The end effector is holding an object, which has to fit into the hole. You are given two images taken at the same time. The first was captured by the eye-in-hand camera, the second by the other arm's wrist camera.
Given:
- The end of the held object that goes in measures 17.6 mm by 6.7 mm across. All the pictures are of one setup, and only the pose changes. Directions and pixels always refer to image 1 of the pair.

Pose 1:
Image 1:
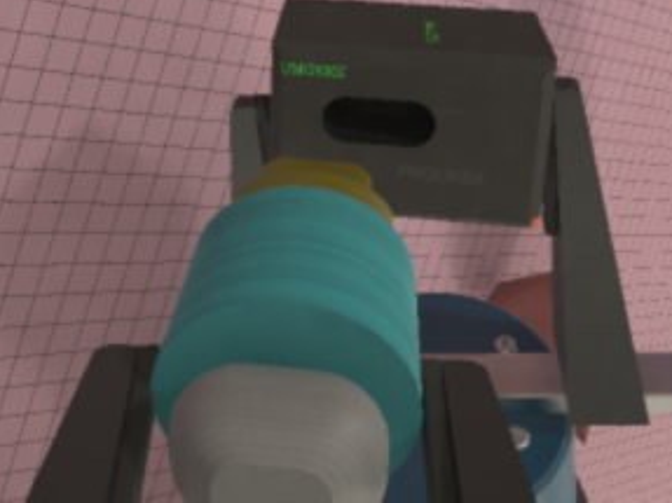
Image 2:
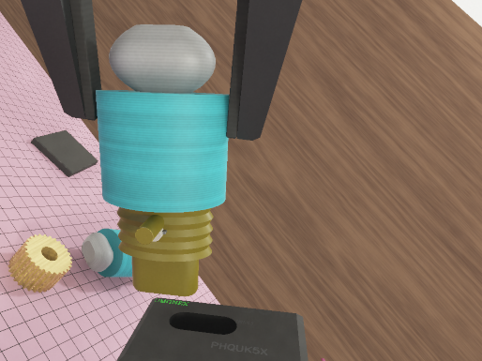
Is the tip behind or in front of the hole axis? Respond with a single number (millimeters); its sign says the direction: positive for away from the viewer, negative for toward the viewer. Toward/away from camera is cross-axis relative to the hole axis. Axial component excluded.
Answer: 5

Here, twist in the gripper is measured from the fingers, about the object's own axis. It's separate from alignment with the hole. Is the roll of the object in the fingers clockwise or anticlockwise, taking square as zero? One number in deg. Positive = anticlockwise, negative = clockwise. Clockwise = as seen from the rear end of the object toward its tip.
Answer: 0

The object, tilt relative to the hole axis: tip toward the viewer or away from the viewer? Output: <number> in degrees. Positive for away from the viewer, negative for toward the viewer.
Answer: 0
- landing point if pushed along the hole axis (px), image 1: (321, 142)

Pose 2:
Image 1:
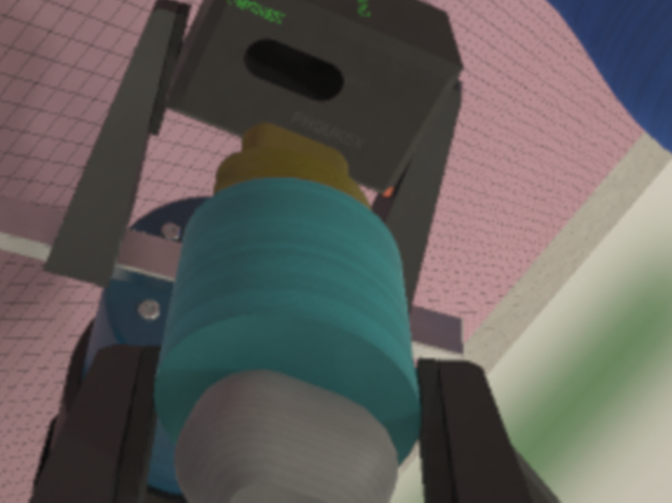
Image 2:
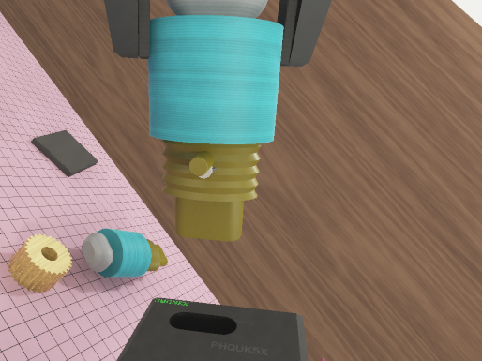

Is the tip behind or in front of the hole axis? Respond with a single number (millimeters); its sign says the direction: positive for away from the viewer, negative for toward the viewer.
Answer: 0

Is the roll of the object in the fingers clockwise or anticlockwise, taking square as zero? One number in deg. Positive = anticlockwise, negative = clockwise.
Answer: -23

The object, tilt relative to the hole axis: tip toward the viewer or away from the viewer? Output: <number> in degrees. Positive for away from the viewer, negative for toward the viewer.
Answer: 0
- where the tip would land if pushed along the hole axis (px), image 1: (297, 69)

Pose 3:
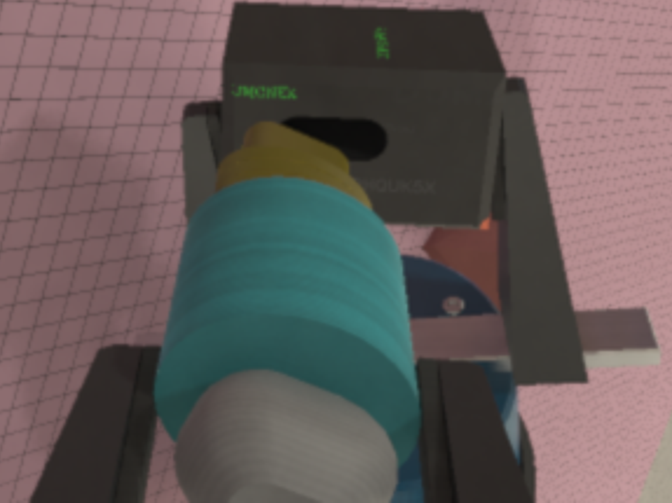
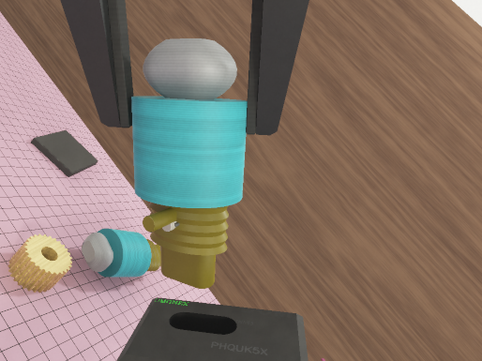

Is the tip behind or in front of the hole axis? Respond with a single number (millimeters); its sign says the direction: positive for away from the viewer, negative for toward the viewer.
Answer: -5

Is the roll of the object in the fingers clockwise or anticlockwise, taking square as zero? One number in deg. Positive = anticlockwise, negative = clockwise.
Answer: -24

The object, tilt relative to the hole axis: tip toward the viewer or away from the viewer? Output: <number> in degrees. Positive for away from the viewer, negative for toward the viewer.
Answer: 0
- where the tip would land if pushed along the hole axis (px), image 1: (297, 113)

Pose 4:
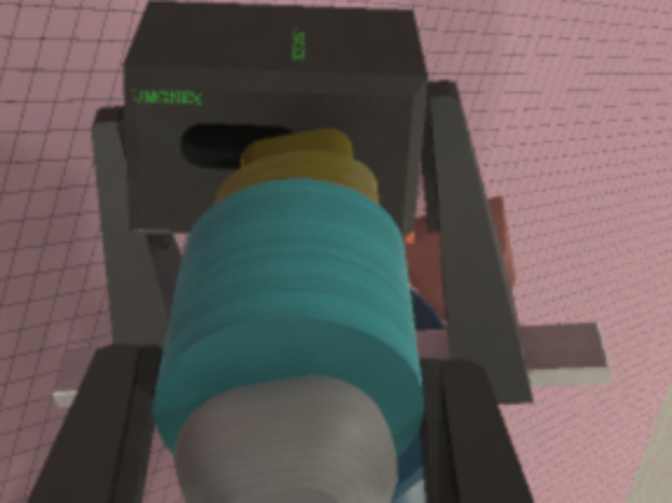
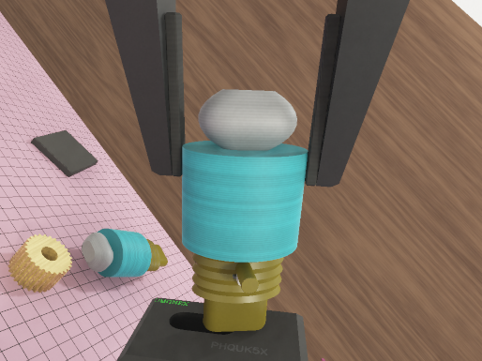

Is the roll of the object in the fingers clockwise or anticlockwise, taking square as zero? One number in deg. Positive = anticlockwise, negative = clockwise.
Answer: 15

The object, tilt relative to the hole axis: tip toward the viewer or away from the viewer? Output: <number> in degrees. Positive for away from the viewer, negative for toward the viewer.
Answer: 0
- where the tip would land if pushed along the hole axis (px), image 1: (296, 148)

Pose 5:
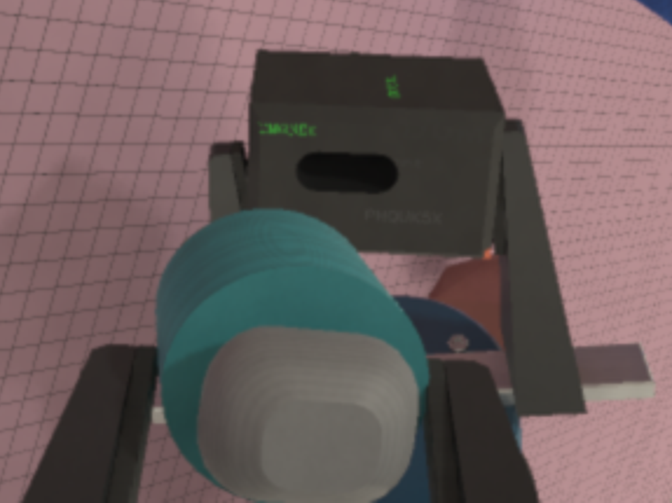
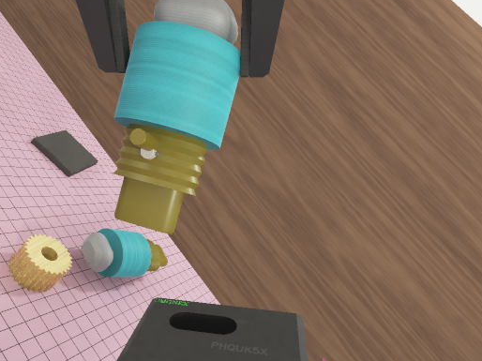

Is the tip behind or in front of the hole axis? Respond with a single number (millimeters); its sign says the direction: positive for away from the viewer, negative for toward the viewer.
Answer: -2

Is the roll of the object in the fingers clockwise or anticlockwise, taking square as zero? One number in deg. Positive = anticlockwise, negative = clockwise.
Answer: -6

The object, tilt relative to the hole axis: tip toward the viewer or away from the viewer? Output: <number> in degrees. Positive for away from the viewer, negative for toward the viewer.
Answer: 19
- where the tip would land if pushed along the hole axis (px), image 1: (254, 160)
